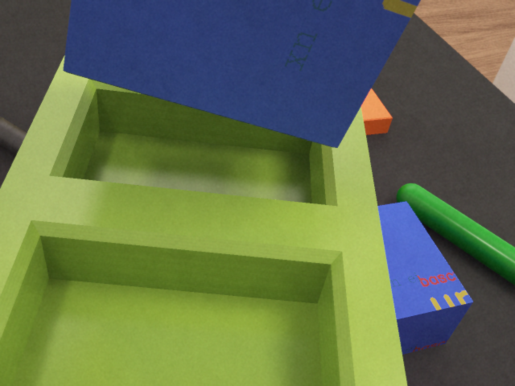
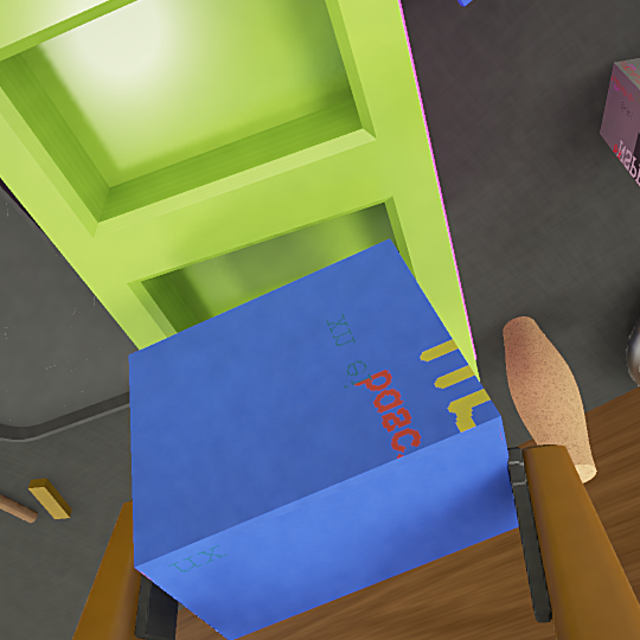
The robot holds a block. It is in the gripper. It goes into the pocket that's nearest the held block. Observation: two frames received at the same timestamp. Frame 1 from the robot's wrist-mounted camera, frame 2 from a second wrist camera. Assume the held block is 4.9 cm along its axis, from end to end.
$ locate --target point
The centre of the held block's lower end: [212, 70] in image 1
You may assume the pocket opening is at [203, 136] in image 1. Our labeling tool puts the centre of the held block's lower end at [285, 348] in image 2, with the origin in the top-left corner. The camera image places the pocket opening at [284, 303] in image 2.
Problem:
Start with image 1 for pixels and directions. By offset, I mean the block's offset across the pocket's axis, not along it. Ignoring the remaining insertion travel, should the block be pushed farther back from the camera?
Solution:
No.
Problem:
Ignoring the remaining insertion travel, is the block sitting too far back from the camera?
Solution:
Yes.
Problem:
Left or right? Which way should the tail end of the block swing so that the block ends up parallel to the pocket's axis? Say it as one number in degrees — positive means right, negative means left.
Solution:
-11
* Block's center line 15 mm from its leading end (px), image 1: [232, 10]
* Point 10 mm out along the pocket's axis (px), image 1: [206, 101]
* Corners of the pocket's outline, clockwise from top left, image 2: [139, 287], [385, 207], [418, 318], [205, 378]
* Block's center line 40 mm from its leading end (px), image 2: [331, 499]
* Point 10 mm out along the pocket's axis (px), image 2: [284, 332]
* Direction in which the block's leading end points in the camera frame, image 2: [-0.23, -0.67, 0.70]
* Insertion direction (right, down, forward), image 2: [-0.04, -0.75, 0.67]
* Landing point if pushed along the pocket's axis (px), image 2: [284, 297]
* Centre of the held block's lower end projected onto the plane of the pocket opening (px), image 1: [207, 131]
